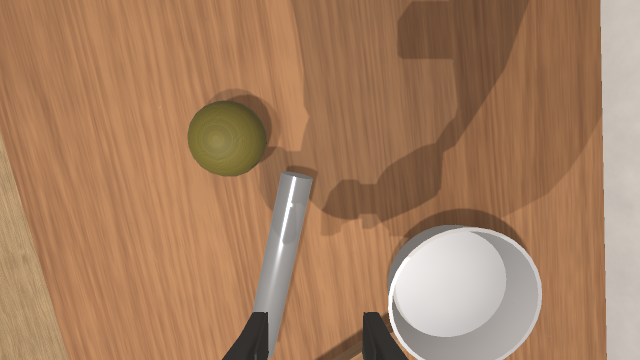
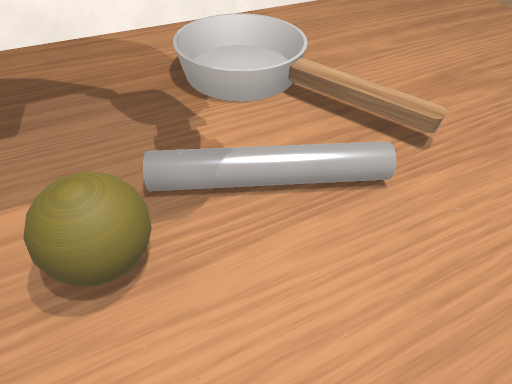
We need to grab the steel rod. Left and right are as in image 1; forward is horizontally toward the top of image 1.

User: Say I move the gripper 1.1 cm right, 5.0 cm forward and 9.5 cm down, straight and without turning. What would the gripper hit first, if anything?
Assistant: Nothing

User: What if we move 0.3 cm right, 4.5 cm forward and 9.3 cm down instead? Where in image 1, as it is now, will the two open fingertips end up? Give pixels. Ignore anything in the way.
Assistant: (288, 208) and (349, 209)
